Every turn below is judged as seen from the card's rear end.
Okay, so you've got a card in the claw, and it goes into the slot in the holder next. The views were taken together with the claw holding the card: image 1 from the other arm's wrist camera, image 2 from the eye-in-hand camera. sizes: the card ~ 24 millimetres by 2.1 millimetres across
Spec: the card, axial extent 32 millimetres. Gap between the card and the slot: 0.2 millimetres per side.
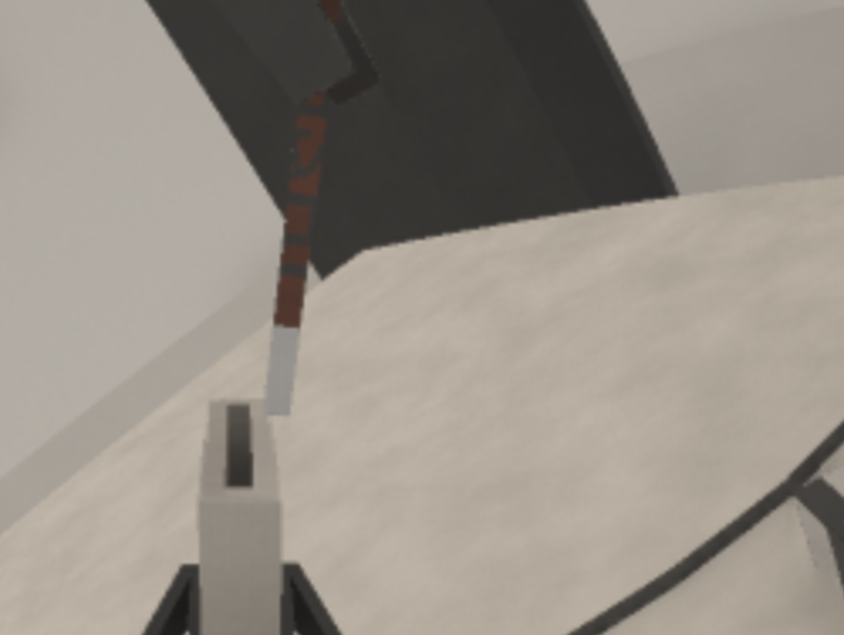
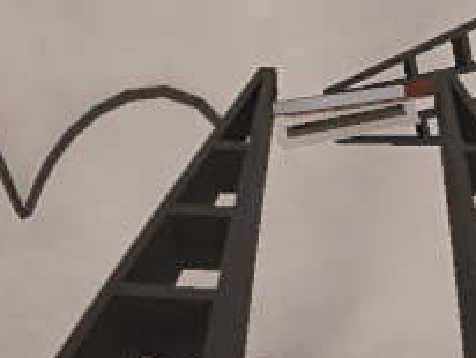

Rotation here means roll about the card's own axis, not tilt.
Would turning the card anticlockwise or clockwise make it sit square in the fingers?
Clockwise
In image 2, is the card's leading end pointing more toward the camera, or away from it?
Away
